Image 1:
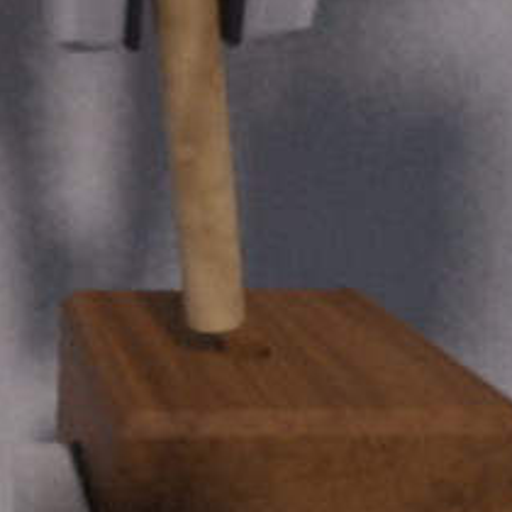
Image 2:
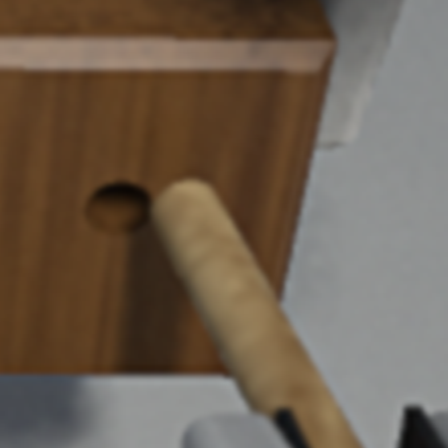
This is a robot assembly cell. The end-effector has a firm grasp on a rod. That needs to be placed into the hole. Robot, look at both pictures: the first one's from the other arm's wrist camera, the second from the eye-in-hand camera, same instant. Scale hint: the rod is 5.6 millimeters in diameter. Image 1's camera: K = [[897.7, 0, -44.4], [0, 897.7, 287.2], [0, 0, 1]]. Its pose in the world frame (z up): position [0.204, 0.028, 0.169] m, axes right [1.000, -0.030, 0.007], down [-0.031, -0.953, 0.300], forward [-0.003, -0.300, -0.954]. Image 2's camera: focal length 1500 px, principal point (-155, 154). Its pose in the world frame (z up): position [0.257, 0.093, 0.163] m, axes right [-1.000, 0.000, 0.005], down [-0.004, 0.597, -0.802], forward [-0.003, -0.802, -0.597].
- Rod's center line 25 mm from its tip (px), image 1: (190, 67)

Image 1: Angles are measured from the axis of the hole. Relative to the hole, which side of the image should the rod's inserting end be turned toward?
Left

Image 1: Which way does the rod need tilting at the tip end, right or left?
Left
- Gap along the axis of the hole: 4.2 mm
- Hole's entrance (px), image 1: (242, 349)
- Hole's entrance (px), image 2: (118, 208)
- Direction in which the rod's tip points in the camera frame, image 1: [0.18, 0.93, 0.31]
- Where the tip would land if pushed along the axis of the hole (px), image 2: (174, 175)
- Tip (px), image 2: (182, 206)
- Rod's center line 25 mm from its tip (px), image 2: (303, 427)
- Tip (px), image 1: (215, 323)
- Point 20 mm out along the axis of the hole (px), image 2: (151, 374)
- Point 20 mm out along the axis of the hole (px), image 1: (262, 157)
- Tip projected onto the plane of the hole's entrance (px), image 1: (211, 363)

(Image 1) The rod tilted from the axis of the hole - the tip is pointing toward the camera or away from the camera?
Away

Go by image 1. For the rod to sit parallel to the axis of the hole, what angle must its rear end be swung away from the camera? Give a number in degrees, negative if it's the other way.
+4

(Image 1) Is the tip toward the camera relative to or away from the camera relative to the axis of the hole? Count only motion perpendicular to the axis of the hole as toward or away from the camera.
Toward

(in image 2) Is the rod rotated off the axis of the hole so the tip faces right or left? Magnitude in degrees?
Left, 10°

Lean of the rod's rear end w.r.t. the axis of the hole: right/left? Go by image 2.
Right
